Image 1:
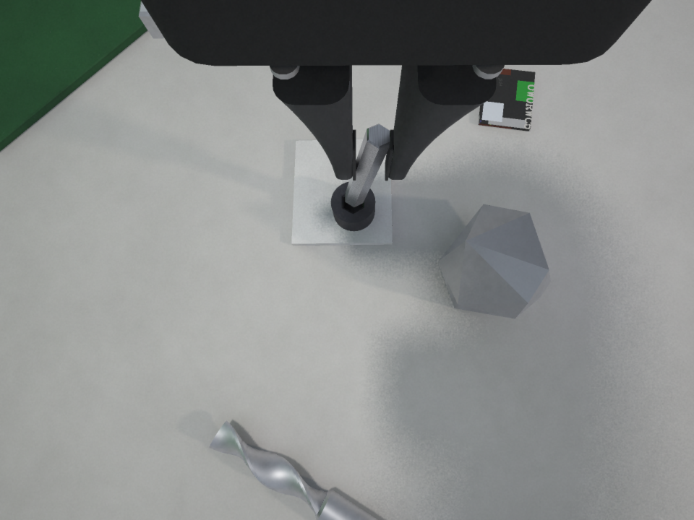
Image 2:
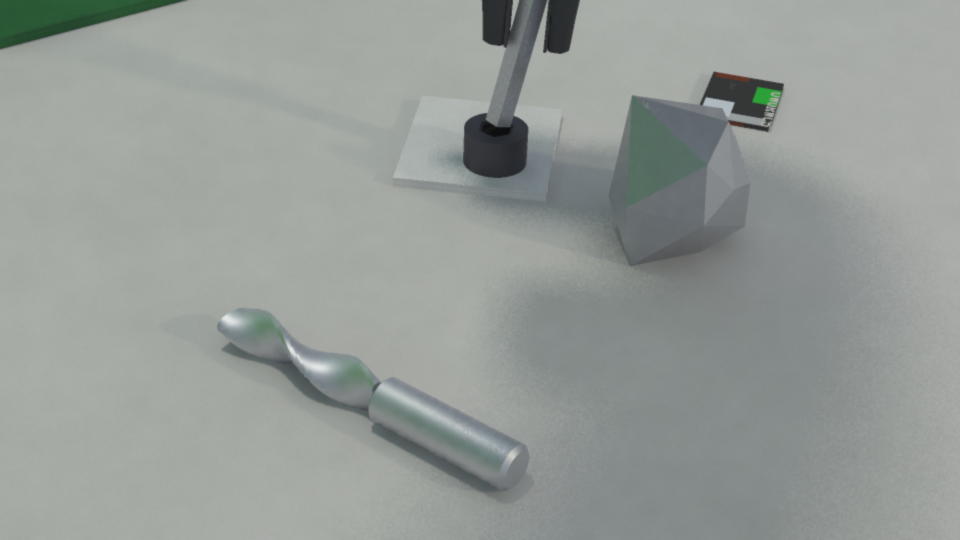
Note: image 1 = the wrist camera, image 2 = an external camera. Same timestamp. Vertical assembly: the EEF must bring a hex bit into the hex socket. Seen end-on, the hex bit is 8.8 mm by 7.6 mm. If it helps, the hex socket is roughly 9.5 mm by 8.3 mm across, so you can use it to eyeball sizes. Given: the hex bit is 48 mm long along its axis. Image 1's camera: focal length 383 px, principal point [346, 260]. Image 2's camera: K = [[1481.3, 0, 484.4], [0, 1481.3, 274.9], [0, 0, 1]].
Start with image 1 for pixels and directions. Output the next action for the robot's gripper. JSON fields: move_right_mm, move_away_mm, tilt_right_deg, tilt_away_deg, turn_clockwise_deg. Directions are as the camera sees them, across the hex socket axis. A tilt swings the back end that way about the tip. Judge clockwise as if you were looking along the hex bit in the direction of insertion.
{"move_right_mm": -0.6, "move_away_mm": -0.8, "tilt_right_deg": -12, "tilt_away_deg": 1, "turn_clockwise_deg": -1}
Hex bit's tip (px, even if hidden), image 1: [353, 198]
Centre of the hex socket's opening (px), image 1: [353, 201]
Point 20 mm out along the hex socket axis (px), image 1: [350, 181]
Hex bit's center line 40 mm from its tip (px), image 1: [373, 149]
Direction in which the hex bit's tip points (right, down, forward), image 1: [-0.14, 0.24, 0.96]
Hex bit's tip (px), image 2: [498, 121]
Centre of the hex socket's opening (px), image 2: [496, 127]
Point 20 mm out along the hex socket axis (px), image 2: [499, 67]
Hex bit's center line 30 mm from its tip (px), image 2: [524, 32]
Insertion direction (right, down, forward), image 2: [-0.04, 0.82, 0.57]
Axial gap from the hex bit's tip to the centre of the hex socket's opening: 1.8 mm
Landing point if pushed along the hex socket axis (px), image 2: [498, 126]
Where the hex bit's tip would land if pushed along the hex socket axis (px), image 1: [354, 199]
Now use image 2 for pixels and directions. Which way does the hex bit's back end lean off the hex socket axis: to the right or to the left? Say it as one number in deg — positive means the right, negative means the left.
11.6
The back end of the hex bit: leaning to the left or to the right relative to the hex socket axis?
Right
